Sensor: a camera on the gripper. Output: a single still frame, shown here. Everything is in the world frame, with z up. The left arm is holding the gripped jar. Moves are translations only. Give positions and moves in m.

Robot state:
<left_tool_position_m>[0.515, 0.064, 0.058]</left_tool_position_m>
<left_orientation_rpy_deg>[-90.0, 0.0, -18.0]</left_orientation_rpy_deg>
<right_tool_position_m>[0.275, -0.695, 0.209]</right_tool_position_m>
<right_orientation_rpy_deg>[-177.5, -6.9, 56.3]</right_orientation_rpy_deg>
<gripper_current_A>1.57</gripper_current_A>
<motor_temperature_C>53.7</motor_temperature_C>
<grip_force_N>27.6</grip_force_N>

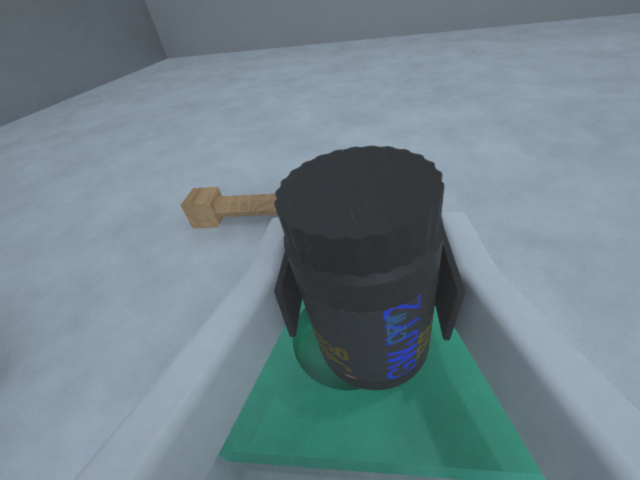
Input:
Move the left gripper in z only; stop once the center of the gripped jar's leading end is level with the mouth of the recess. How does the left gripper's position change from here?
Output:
[0.000, 0.000, -0.001]
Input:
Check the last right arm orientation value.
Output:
[-177.5, -6.9, 56.3]
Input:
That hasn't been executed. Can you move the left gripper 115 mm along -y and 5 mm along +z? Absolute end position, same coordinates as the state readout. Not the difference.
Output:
[0.515, -0.051, 0.063]
